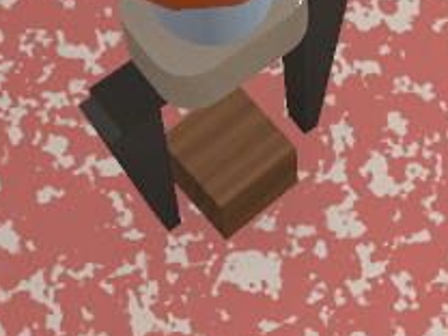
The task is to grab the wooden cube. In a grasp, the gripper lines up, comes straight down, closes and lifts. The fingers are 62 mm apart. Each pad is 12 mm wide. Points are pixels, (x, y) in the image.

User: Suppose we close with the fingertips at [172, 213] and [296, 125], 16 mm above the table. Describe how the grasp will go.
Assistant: It's held firmly, and lifts cleanly.
